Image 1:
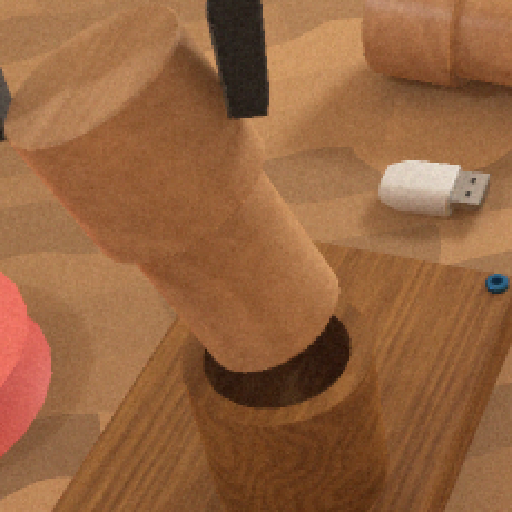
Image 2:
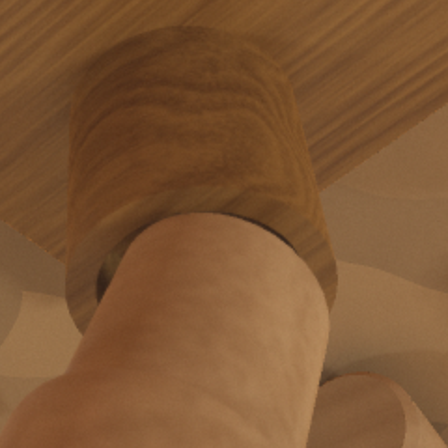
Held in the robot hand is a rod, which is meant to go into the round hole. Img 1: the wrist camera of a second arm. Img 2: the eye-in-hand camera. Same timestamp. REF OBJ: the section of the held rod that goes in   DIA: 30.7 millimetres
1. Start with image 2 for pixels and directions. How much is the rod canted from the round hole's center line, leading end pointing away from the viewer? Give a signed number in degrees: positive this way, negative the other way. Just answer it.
12
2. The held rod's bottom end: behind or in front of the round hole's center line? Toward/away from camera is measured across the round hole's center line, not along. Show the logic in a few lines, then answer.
Image 2: leading end at x=223, y=298, round hole at x=201, y=289
Image 1: leading end at x=278, y=321, round hole at x=276, y=352
Let g be the gap along the axis, d the offset away from image 2's camera, and s the offset to the right in image 2
s ≈ 3.1 mm
In image 2 it looks 1.5 mm out along the axis: 0.74 g + 0.67 d - 0.01 s = 1.5
In image 1 it looks 6.4 mm out along the axis: 0.71 g - 0.66 d + 0.25 s = 6.4
Solving: g = 5.0 mm, d = -3.2 mm
Final answer: In front
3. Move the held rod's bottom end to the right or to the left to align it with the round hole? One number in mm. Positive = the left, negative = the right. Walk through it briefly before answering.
Leading end at x=223, y=298, round hole at x=201, y=289
Gap along the axis ≈ 5.0 mm
Pushed straight in, it lands at x=220, y=272
Its miss has a component of 20.9 px to the right
Scale that way ≈ 6.76 px/mm
Offset = 20.9 / 6.76 = 3.1 mm
Final answer: 3.1
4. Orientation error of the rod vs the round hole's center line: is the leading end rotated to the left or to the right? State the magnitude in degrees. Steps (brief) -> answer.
Leading end at x=223, y=298
20 mm back along its center line: x=188, y=395
If it were straight, that would be at x=239, y=422
The difference has a component of 46.9 px to the left
At about 7.83 px/mm, that's 46.9 / 7.83 = 6.0 mm
Its back end leans asin(6.0 / 20) = 17° that way, so its leading end points to the right
Final answer: Right, 17 deg
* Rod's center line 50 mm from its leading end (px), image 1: x=144, y=145
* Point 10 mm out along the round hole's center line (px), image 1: x=269, y=319
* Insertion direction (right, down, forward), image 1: [0.09, 0.67, 0.74]
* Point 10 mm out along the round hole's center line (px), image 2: x=206, y=345
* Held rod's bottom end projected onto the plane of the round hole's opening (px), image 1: x=282, y=337
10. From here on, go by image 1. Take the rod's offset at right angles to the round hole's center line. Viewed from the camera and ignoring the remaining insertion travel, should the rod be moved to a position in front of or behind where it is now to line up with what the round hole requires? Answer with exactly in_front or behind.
in_front
